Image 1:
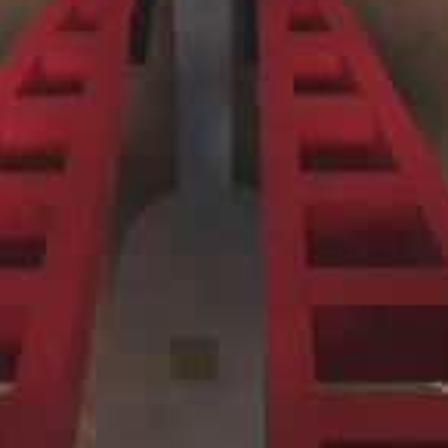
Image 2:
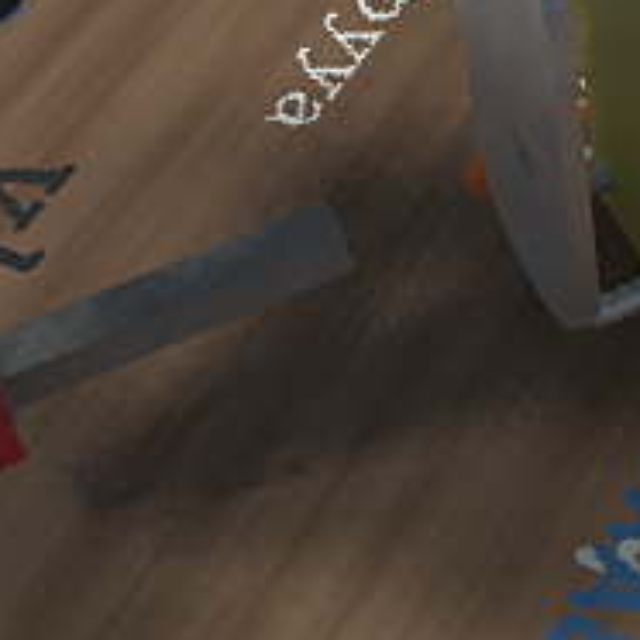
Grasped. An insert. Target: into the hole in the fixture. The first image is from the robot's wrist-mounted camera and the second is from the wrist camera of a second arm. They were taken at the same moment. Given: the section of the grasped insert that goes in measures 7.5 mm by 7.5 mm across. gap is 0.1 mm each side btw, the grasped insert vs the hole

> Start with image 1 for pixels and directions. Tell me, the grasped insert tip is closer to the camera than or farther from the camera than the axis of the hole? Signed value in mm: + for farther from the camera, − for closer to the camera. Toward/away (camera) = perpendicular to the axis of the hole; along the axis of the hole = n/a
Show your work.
Image 1: leading end at [206, 214], hole at [194, 358]
Image 2: leading end at [341, 235], hole at [525, 157]
Let g be the gap along the axis, d the offset away from image 1's camera, and s the offset to the right in image 1
s ≈ 2.6 mm
In image 1 it looks 19.5 mm out along the axis: 0.6 g + 0.8 d - 0.01 s = 19.5
In image 2 it looks 28.4 mm out along the axis: 0.98 g + 0.16 d + 0.14 s = 28.4
Solving: g = 28.1 mm, d = 3.4 mm
=> 3.4

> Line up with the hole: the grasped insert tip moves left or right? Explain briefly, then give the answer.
Leading end at [206, 214], hole at [194, 358]
Gap along the axis ≈ 28.1 mm
Pushed straight in, it lands at [209, 340]
Its miss has a component of 15.5 px right
Scale that way ≈ 6.03 px/mm
Offset = 15.5 / 6.03 = 2.6 mm
=> left

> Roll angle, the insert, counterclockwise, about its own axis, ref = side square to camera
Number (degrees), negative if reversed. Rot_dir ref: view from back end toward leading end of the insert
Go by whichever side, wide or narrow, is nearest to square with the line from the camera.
-3
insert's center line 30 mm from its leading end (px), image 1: [204, 60]
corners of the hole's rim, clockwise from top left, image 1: [172, 337], [218, 337], [217, 380], [169, 380]
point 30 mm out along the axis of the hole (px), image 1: [190, 222]
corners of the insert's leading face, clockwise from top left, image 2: [329, 205], [347, 237], [353, 265], [335, 233]
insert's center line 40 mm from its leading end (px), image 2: [64, 347]
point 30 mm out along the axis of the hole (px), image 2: [332, 238]
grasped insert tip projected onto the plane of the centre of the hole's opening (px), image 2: [520, 159]
